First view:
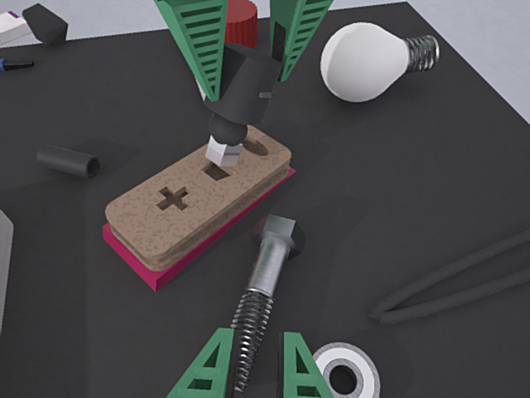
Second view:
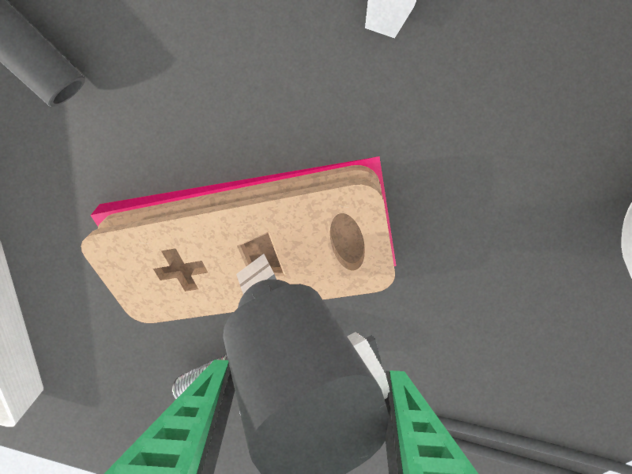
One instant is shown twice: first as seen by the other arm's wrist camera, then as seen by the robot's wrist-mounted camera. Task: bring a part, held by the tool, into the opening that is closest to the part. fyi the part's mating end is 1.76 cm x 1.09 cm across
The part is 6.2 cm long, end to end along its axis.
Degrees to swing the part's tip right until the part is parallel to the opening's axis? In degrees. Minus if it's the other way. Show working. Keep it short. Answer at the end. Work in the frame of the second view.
Tip at (257,279)
50 mm back along its center line: (306,392)
If it were straight, that would be at (216,423)
The difference has a component of 76.5 px right
At about 4.34 px/mm, that's 76.5 / 4.34 = 17.6 mm
Its rear end leans asin(17.6 / 50) = 21° that way, so its tip points left
Answer: 21
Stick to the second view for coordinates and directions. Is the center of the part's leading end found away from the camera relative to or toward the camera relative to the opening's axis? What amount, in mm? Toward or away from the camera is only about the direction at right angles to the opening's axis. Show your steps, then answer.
The second view: tip at (257,279), opening at (260,257)
The first view: tip at (218,160), opening at (216,170)
Let g be the gap along the axis, d the offset away from the second view's camera, and s the offset to the right in the second view
s ≈ 1.0 mm
In the second view it looks 7.5 mm out along the axis: 0.64 g + 0.77 d = 7.5
In the first view it looks 5.5 mm out along the axis: 0.71 g - 0.69 d + 0.13 s = 5.5
Solving: g = 9.4 mm, d = 1.9 mm
Answer: 1.9 mm away
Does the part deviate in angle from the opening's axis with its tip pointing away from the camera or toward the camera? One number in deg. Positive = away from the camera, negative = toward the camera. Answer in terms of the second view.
15
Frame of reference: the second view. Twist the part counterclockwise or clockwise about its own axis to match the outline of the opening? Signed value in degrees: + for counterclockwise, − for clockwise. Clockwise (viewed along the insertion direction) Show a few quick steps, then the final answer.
Across its tip, its midline runs from (243,286) to (271,273)
Matched to the opening, that would run from (243,285) to (271,273)
So it's rolled about 1° counterclockwise
Answer: -1
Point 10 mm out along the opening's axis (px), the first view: (216,157)
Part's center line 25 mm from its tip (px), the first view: (230,120)
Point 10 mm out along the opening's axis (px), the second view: (255,275)
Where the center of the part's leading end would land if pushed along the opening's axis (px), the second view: (262,262)
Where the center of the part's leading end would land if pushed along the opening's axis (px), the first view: (218,172)
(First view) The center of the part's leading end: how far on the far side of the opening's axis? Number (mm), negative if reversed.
-1.8
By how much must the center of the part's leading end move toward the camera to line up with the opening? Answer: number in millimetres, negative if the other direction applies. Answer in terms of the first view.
-1.8
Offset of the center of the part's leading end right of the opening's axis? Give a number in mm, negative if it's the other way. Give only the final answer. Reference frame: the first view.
1.4
